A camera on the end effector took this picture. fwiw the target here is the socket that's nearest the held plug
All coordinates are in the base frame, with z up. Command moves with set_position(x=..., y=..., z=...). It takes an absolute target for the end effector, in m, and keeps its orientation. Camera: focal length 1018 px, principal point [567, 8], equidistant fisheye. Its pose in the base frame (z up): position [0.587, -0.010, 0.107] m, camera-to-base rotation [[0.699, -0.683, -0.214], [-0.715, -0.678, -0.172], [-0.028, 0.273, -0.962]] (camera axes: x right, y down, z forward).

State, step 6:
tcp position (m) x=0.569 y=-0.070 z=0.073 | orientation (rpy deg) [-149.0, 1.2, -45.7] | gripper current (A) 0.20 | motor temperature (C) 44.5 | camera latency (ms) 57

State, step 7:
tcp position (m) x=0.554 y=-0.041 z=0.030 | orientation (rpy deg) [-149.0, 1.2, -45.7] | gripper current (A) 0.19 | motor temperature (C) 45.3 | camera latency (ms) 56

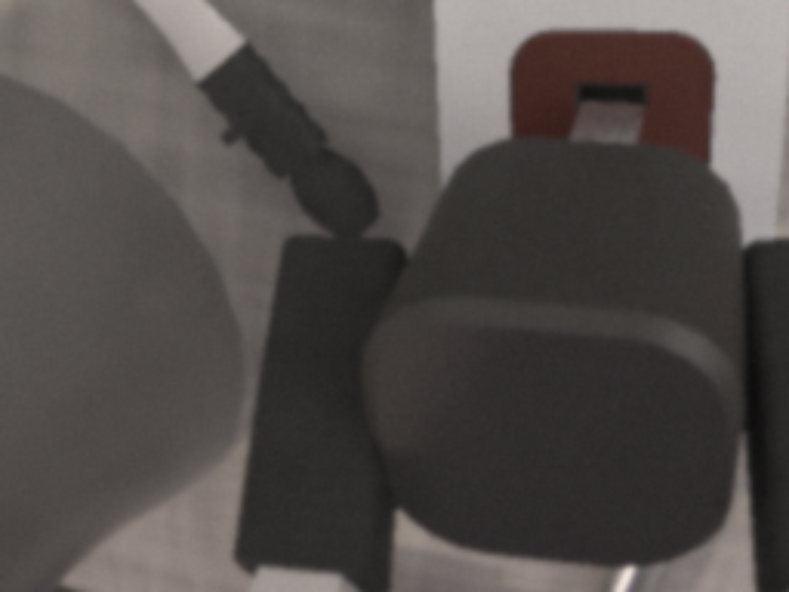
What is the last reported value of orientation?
[-149.0, 1.2, -45.7]
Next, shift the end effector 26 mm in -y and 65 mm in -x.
set_position(x=0.489, y=-0.067, z=0.030)
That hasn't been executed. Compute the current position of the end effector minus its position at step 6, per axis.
x=-0.015 y=0.029 z=-0.043
